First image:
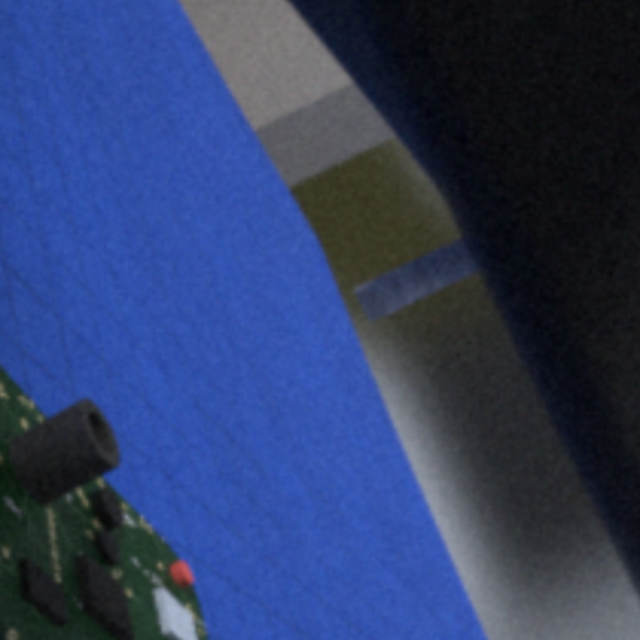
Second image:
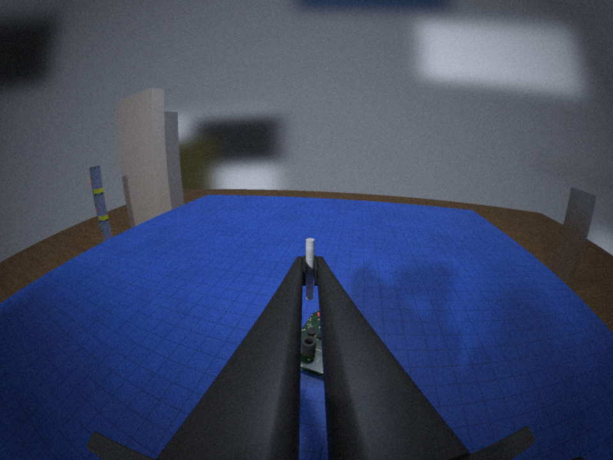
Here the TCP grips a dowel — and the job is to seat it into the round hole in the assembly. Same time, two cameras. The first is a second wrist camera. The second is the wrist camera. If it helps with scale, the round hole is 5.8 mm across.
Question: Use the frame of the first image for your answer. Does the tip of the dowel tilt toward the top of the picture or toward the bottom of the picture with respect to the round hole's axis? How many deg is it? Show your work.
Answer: Tip at (362, 305)
10 mm back along its center line: (439, 268)
If it were straight, that would be at (439, 268)
The difference has a component of 0.3 px toward the bottom of the picture
At about 8.46 px/mm, that's 0.3 / 8.46 = 0.0 mm
Its tail end leans asin(0.0 / 10) = 0° that way
=> 0°

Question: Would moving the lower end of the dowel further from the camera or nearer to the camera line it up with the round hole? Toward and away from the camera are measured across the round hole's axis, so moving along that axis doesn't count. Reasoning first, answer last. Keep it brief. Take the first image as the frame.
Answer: The first image: tip at (362, 305), round hole at (101, 432)
The second image: tip at (309, 297), round hole at (309, 341)
Let g be the gap along the axis, d the offset away from the first image's camera, and s the offset downward in the first image
s ≈ 0.8 mm
In the first image it looks 33.8 mm out along the axis: 0.95 g + 0.31 d = 33.8
In the second image it looks 25.5 mm out along the axis: 0.69 g + 0.66 d + 0.3 s = 25.5
Solving: g = 35.0 mm, d = 1.6 mm
=> Nearer
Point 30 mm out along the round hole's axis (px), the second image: (309, 306)
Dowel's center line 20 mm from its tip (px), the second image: (309, 268)
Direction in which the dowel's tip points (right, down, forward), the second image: [0.00, 0.94, 0.35]
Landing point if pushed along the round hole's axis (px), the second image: (309, 339)
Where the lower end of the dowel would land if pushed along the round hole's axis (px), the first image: (107, 436)
